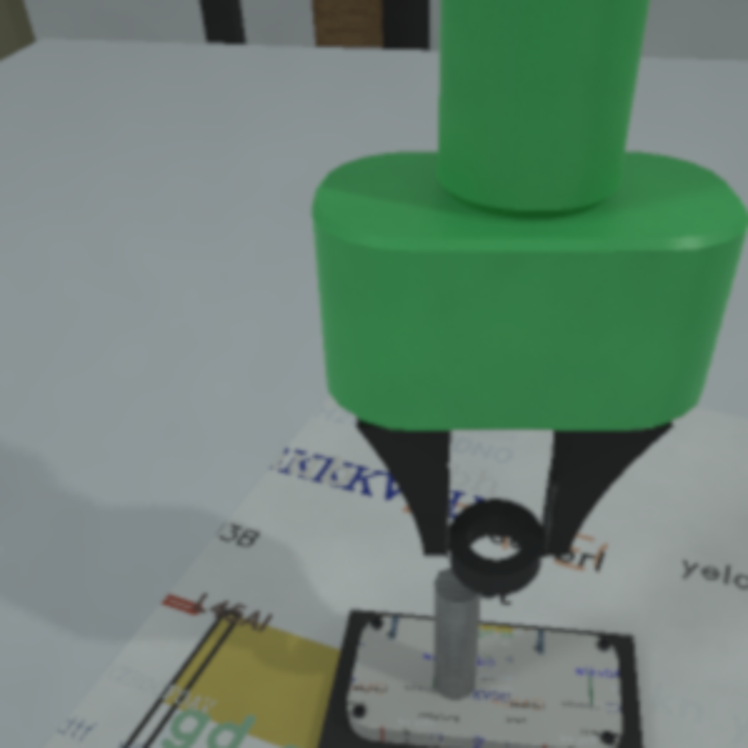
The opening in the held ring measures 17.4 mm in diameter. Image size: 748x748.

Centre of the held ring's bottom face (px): [495, 557]
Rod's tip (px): [458, 584]
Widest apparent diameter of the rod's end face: 47 px
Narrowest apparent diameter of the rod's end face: 36 px
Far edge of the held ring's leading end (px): [496, 520]
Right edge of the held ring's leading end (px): [541, 559]
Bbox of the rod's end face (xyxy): [434, 566, 481, 602]
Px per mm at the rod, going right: 2.9
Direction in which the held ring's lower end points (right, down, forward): [0.06, 0.62, 0.78]
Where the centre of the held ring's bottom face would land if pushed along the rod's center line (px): [492, 592]
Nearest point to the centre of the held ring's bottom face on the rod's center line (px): [459, 549]
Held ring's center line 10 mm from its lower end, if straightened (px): [496, 535]
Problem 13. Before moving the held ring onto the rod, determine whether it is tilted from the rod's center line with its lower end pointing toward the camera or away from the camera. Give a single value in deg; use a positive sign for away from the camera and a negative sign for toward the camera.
+8
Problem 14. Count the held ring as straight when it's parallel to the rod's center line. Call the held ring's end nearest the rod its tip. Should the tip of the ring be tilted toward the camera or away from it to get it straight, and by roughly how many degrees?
Toward the camera, 8°
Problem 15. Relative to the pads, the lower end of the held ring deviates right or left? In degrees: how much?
Right, 3°
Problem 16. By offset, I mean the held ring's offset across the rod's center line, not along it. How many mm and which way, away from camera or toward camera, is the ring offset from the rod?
2.4 mm toward the camera.
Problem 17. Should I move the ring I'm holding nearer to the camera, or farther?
I should move it farther.
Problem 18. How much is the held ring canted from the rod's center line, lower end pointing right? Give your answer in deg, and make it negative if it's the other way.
+2
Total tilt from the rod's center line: 9°
